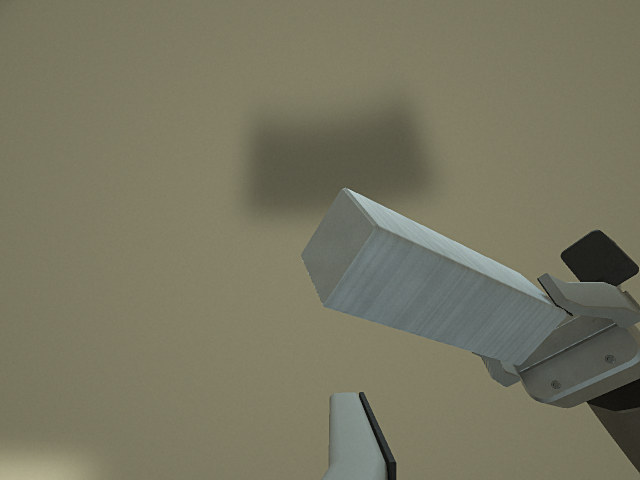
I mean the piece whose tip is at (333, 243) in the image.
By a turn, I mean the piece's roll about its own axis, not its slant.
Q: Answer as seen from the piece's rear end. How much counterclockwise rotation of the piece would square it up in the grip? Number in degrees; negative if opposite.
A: 15

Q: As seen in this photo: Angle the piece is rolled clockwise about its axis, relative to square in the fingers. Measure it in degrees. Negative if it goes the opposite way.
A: -15
